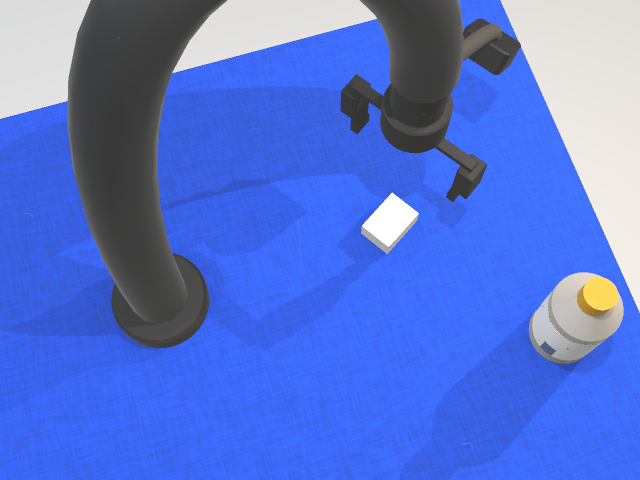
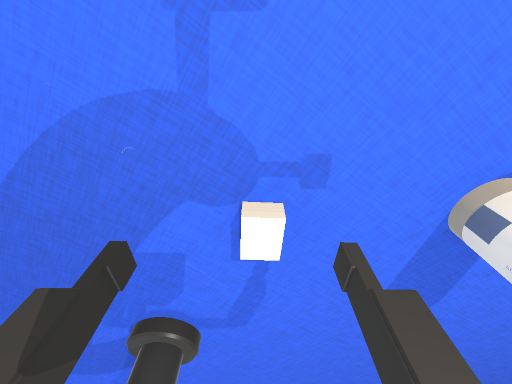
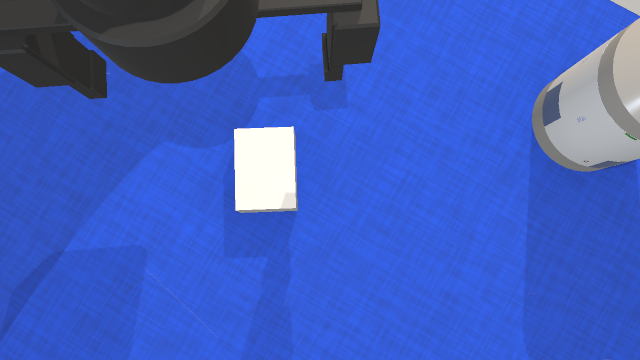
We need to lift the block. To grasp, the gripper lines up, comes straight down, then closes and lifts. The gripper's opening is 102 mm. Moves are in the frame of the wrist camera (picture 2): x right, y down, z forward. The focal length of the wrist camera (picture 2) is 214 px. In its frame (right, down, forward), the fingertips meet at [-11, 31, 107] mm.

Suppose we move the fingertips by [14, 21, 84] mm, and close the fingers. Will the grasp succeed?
Yes

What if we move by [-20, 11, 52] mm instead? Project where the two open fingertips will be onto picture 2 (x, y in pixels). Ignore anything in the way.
[145, 248] and [283, 248]

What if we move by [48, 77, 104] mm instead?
[242, 301] and [345, 301]

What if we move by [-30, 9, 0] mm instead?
[73, 271] and [277, 272]

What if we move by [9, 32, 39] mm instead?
[178, 284] and [327, 285]
